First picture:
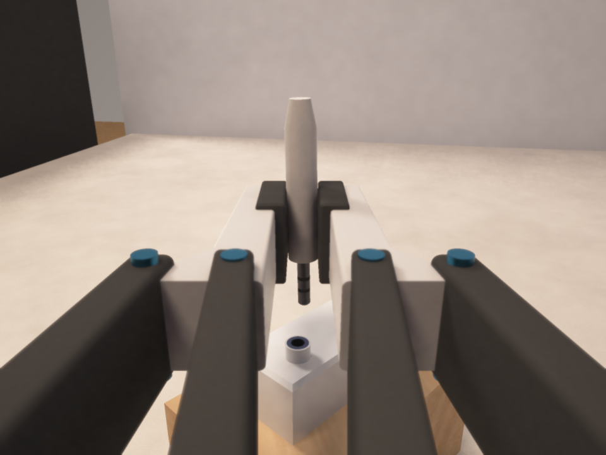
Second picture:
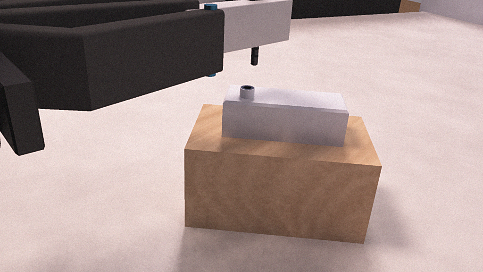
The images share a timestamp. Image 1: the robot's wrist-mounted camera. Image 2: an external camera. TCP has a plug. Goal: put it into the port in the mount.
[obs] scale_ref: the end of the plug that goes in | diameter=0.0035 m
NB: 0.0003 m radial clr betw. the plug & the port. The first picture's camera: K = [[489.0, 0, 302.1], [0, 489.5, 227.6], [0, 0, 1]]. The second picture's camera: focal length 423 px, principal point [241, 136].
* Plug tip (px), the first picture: [304, 303]
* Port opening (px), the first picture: [297, 342]
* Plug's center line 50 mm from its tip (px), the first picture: [300, 122]
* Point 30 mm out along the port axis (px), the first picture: [297, 245]
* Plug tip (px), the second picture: [254, 65]
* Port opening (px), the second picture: [247, 87]
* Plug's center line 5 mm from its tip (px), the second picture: [254, 54]
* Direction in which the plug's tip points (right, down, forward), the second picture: [-0.05, 0.90, 0.43]
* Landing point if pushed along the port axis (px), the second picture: [252, 88]
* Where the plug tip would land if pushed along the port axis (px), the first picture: [304, 339]
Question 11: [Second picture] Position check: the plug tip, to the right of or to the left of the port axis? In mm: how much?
Right, 2.5 mm
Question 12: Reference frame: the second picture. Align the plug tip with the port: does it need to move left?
Yes
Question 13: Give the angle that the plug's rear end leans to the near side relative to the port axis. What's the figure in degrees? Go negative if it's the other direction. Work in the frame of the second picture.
-1
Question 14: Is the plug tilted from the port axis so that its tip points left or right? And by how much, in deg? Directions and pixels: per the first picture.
Right, 1°
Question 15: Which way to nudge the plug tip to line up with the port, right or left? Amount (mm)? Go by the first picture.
Left, 1.8 mm
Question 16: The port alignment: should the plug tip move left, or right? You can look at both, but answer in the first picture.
Left
